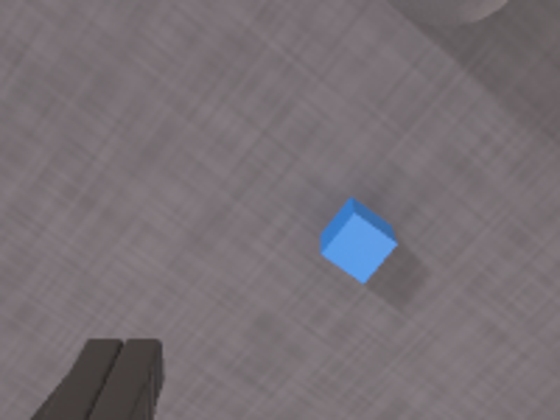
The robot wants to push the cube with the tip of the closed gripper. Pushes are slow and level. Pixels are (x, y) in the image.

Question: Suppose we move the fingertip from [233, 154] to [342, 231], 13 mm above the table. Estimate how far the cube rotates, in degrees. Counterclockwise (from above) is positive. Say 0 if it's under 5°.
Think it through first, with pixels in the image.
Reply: In the image, it goes mostly right.
The center of mass is at [357, 239].
The push's line passes through the center of mass.
Pushing right, through the center of mass, slides it with almost no turn.
Answer: 0
